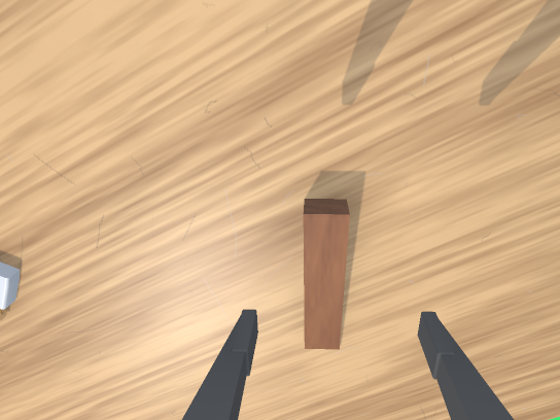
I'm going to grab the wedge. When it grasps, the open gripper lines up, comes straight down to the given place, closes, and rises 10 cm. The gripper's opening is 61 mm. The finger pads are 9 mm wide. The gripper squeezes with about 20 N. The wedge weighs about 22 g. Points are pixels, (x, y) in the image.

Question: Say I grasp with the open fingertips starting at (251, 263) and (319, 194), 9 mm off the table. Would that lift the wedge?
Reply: No.
